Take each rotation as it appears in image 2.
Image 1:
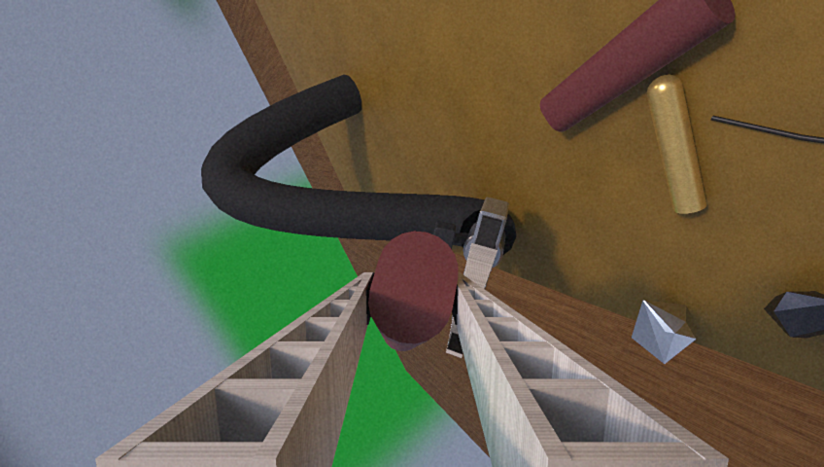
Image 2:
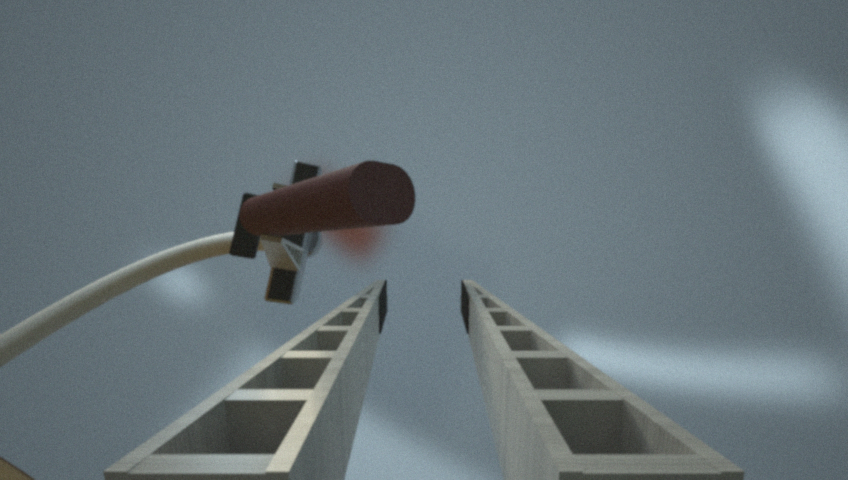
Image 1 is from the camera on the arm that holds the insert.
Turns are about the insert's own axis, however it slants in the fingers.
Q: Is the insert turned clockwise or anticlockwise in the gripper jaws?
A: Anticlockwise
